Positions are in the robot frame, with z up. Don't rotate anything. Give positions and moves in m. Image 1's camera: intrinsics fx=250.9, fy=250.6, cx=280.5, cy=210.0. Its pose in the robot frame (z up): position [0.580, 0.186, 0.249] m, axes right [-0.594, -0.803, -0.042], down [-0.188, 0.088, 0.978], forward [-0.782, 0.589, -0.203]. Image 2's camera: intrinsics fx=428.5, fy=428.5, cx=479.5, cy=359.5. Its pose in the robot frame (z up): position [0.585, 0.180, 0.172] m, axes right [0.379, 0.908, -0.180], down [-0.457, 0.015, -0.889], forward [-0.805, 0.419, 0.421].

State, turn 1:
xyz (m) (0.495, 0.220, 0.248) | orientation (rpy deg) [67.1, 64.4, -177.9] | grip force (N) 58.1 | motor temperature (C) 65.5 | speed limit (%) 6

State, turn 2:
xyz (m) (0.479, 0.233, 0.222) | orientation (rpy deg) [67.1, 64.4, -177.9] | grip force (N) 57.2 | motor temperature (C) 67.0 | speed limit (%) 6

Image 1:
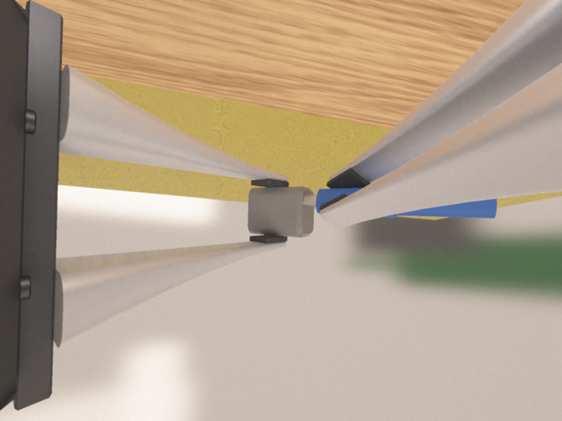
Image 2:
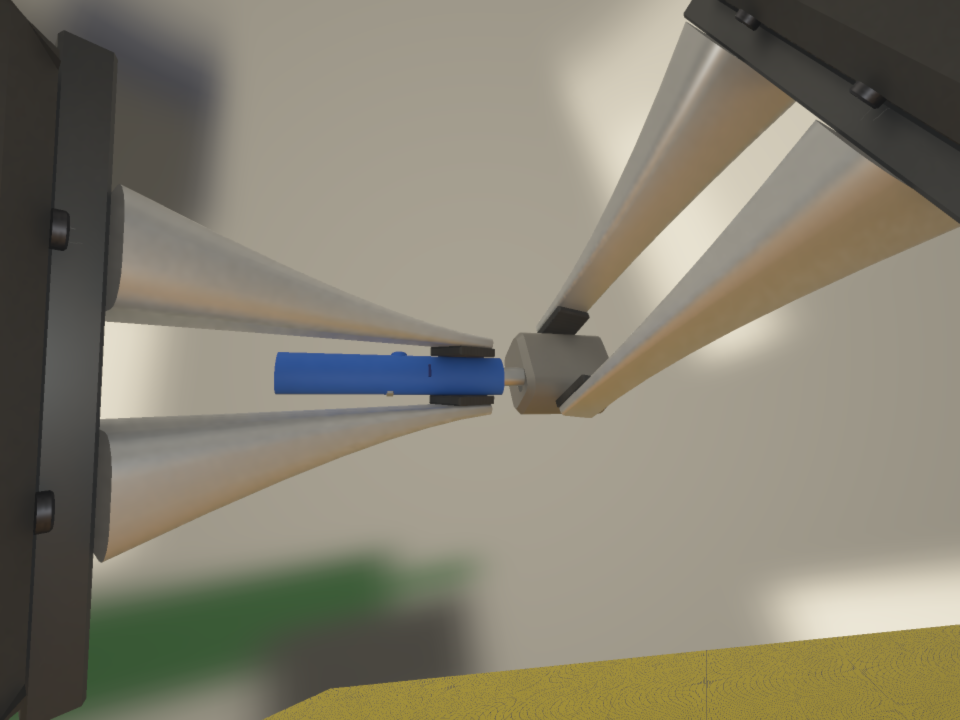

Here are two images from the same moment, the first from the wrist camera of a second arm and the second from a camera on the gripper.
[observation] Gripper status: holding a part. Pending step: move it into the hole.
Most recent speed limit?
6%

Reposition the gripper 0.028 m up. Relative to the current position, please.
(0.000, 0.000, 0.028)

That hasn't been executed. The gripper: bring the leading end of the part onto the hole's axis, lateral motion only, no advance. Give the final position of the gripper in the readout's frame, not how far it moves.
(0.475, 0.233, 0.221)
